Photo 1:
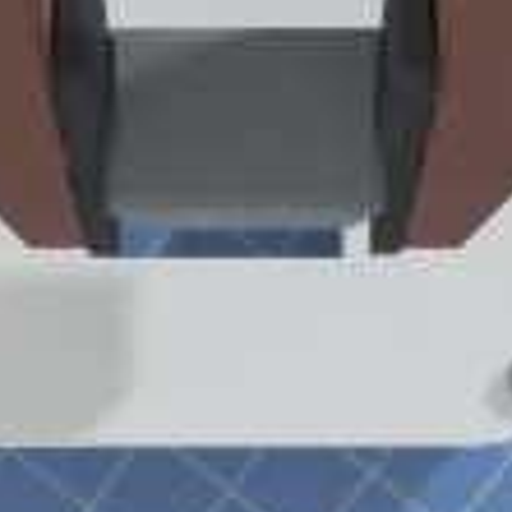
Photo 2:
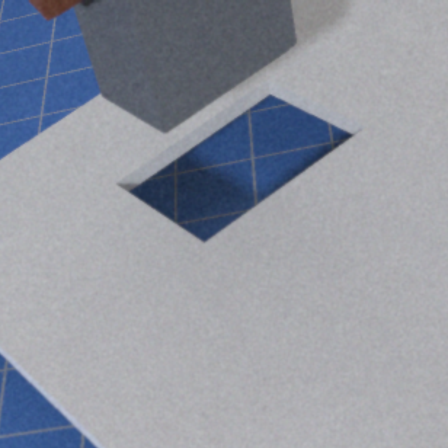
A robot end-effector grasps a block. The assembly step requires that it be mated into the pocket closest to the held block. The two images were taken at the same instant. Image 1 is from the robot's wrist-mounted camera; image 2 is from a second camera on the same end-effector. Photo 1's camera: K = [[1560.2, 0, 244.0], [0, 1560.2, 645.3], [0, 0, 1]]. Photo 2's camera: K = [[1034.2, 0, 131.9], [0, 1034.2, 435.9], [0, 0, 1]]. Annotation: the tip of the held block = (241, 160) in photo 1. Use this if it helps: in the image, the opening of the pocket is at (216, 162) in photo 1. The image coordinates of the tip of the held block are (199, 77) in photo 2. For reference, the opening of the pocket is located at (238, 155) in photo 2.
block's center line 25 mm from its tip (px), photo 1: (245, 125)
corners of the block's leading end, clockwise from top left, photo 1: (143, 100), (339, 100), (338, 219), (145, 219)
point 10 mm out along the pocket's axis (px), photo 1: (215, 153)
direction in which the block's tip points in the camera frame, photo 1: [-0.01, -0.22, 0.97]
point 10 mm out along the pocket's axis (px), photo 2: (219, 69)
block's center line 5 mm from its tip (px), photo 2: (188, 29)
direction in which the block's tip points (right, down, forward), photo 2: [0.25, 0.61, 0.75]
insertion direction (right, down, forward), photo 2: [0.26, 0.61, 0.75]
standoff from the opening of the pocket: 10.1 mm
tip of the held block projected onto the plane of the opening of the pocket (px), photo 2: (220, 164)
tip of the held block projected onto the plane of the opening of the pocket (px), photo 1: (240, 169)
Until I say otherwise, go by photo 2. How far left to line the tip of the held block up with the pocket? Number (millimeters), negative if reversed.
-1.9
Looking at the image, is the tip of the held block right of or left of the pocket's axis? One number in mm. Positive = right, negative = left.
-1.9
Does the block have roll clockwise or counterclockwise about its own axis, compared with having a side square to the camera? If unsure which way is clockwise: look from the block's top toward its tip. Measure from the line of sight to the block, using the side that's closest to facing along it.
counterclockwise
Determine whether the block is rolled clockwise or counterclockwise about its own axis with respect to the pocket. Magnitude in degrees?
0°
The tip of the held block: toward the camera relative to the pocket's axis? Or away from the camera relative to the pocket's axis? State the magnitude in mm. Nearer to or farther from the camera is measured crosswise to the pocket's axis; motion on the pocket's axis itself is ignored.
toward, 0.6 mm
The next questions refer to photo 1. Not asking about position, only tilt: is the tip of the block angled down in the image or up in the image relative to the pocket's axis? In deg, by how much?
down, 1°
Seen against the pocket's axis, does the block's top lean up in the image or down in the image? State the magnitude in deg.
up, 1°
